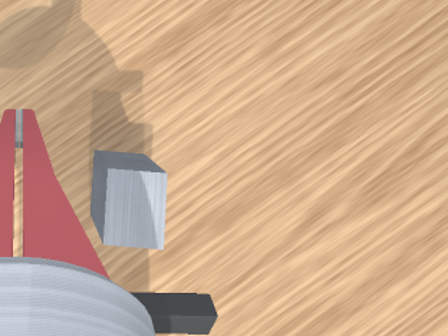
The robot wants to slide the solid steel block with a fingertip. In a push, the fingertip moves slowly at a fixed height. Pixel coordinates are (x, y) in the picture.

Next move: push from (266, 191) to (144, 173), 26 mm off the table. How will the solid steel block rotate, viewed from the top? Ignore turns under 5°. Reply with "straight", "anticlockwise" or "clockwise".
anticlockwise
